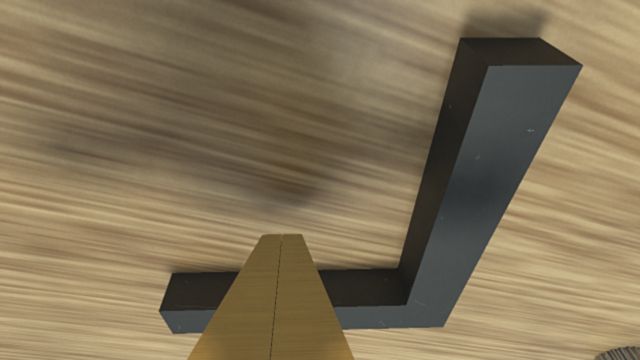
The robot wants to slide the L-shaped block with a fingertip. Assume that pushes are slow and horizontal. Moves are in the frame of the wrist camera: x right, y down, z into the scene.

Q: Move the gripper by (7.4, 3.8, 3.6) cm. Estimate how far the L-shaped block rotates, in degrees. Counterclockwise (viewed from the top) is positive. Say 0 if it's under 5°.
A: 0

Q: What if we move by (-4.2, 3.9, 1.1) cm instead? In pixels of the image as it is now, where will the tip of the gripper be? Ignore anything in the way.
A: (168, 339)
